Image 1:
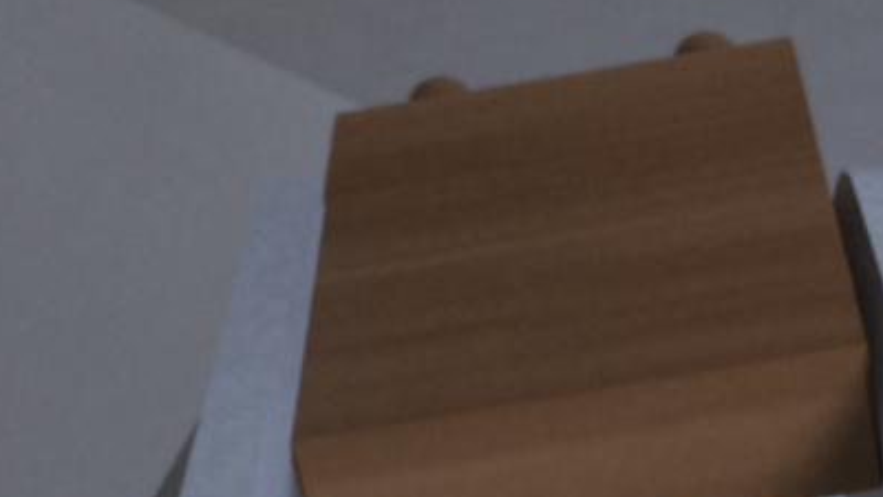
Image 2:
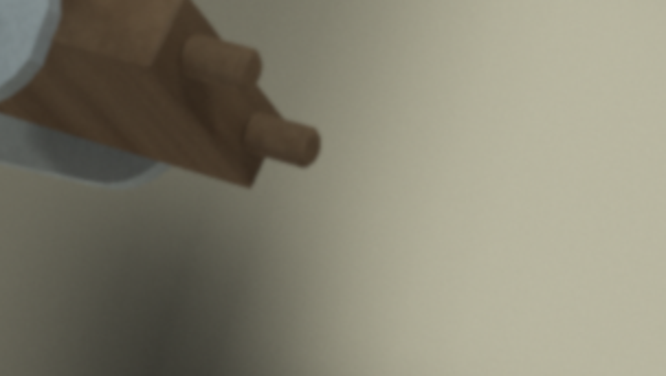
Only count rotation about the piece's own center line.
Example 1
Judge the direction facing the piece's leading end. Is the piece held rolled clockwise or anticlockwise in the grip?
clockwise
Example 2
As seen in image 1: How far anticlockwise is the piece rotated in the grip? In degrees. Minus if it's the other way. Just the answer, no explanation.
10
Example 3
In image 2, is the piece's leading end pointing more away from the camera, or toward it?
toward
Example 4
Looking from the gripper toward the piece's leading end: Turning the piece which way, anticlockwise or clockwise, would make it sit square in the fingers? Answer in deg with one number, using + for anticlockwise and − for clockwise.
-10
